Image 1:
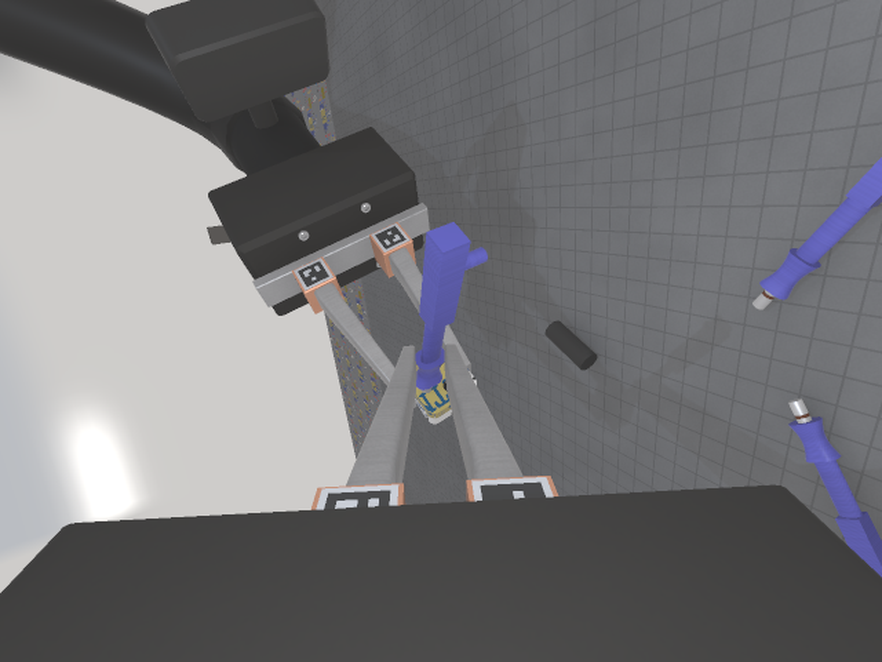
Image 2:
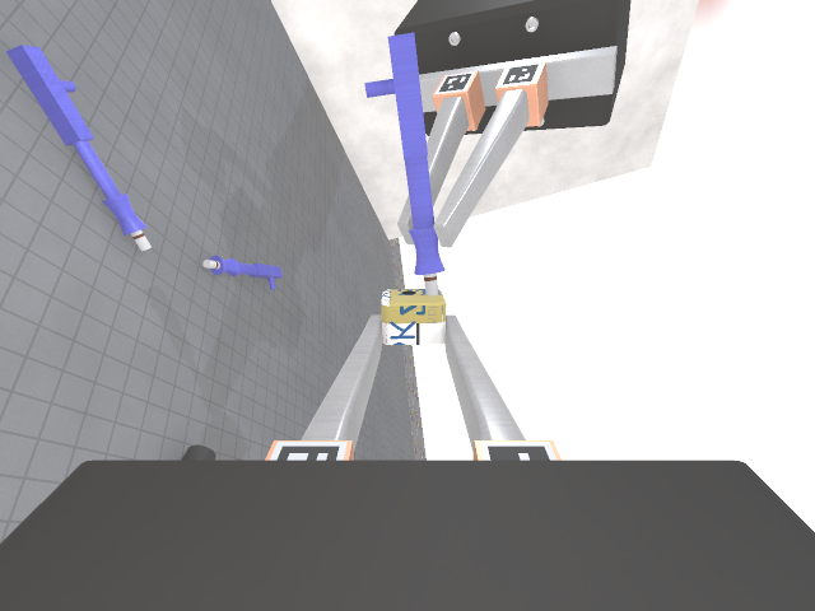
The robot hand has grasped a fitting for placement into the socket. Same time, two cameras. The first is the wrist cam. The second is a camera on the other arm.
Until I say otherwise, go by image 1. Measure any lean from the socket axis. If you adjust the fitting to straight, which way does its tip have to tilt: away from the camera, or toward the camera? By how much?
Away from the camera, 6 degrees

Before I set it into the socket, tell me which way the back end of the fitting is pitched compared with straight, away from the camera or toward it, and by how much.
Away from the camera by 6°

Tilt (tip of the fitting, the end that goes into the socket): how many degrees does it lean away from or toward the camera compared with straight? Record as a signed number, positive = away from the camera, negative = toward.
-6°

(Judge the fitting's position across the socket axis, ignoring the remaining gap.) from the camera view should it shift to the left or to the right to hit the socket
to the right

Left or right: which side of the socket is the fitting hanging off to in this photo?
left

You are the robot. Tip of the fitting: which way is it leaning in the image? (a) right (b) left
b

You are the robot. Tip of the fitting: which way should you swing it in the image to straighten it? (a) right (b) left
a

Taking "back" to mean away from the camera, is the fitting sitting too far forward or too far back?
too far forward

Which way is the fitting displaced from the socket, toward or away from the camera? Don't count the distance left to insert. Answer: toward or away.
toward

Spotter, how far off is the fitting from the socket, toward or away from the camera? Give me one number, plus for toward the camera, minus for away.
+1 mm
